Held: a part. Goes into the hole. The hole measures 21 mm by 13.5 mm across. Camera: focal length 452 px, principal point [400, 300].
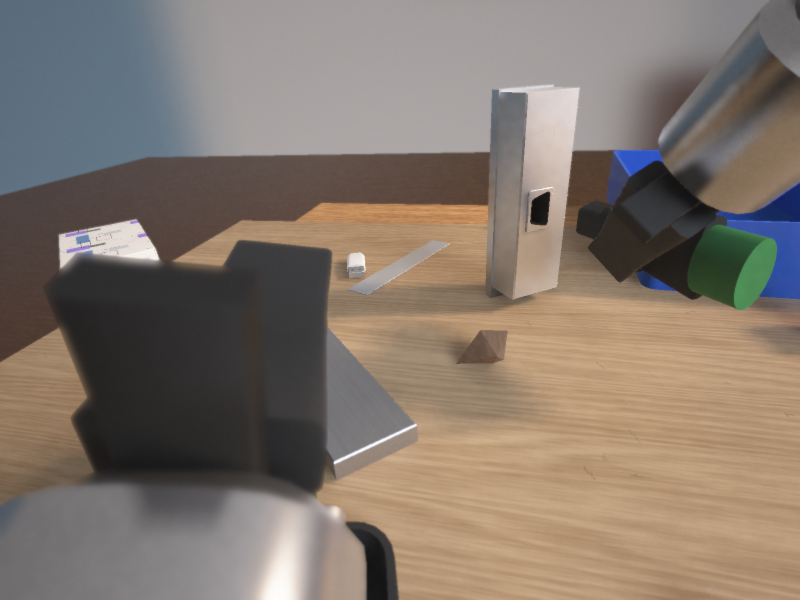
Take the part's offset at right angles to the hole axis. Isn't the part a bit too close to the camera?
No

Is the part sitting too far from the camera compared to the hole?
Yes

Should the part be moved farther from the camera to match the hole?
No

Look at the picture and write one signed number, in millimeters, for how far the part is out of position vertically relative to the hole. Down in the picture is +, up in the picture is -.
-4 mm
